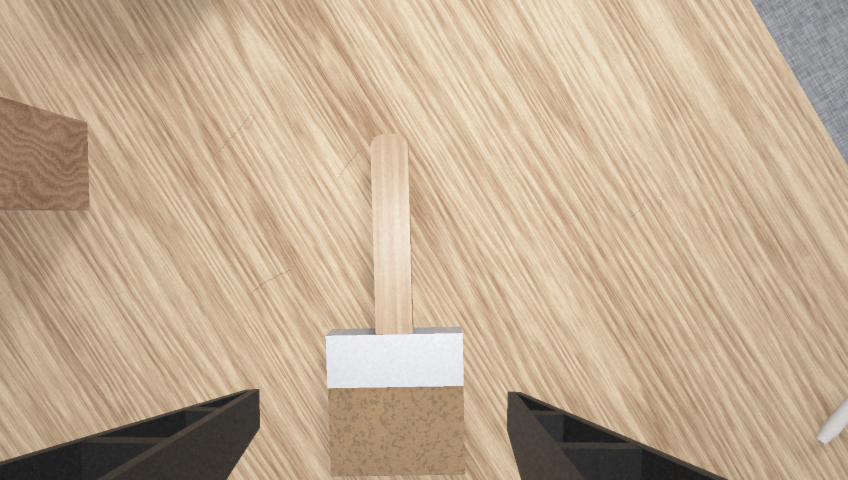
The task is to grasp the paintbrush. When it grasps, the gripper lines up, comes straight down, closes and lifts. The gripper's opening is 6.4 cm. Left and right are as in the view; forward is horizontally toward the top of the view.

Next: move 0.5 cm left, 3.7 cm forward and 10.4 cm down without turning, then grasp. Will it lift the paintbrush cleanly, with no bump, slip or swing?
Yes

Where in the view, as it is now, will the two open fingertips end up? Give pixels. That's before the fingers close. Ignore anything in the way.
(333, 246) and (460, 247)

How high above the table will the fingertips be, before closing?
0.5 cm
